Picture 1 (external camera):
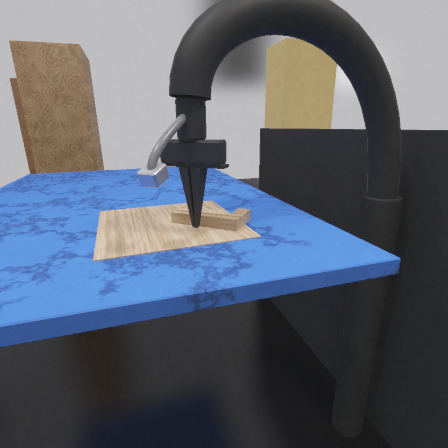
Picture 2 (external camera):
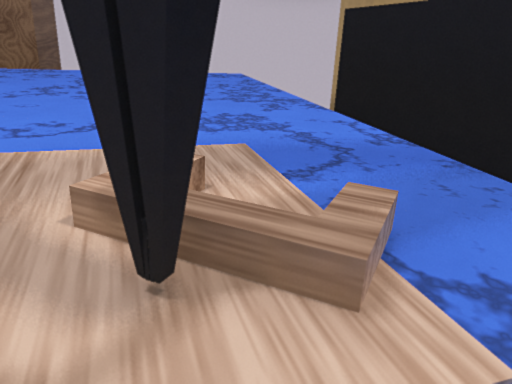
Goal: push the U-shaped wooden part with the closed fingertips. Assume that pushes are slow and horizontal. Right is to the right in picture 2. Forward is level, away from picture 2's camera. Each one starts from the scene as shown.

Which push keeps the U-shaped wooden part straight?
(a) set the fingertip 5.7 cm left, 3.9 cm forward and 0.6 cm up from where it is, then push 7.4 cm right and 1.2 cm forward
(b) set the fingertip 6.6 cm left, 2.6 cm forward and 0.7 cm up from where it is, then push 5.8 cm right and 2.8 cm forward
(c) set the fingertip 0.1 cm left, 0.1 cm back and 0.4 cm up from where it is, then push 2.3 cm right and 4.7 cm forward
(c)

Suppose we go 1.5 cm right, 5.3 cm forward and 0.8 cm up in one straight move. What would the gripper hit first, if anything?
The U-shaped wooden part

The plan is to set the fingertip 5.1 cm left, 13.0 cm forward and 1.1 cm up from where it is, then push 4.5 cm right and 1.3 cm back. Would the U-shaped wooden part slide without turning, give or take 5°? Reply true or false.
false
